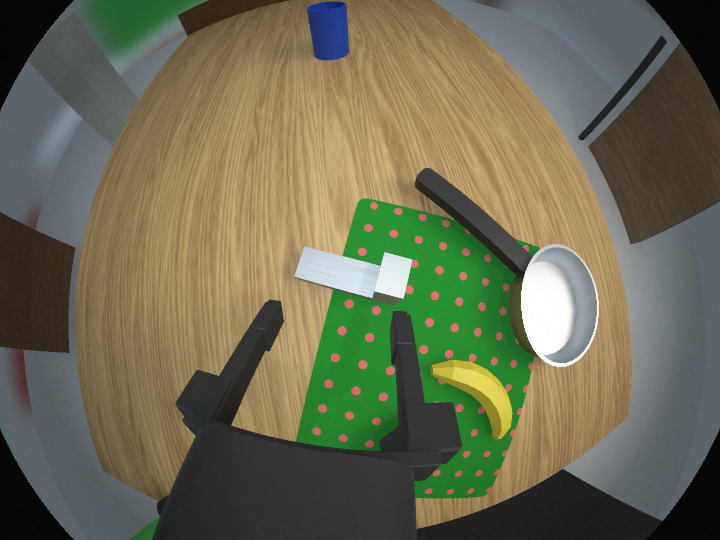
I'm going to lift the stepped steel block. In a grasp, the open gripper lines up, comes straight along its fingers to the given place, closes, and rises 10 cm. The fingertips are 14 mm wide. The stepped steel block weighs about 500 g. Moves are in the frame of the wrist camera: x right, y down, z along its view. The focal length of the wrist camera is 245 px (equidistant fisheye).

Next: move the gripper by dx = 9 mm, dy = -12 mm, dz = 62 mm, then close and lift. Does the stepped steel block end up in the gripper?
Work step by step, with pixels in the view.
Open fingertips: (314, 286) and (392, 292)
Their height above the table: 22 mm
Way in: a finger hits the stepped steel block at (401, 299).
Answer: No

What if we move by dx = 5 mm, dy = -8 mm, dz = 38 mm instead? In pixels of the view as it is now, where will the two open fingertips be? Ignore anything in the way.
(303, 293) and (391, 300)

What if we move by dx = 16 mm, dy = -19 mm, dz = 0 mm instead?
(306, 281) and (417, 289)
